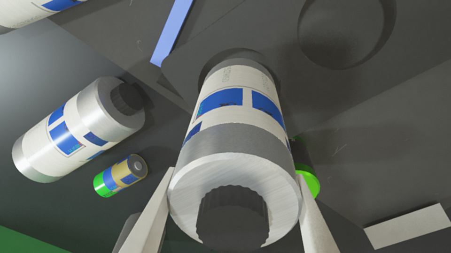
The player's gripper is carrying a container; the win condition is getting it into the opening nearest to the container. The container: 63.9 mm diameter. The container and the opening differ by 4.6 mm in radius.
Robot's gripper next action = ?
It's lined up and straight, so guide it straight in.
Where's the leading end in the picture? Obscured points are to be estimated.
[238, 92]
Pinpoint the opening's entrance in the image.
[238, 88]
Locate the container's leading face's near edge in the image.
[240, 59]
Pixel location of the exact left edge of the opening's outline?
[197, 87]
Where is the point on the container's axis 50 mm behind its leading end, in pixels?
[237, 120]
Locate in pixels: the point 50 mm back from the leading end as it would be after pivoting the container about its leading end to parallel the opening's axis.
[237, 120]
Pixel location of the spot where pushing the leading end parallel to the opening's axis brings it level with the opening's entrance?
[238, 91]
